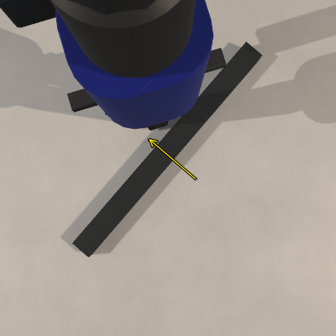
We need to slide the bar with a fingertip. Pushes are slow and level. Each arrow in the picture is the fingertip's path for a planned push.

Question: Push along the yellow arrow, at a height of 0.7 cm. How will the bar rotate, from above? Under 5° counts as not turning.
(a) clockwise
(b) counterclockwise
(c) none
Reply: a
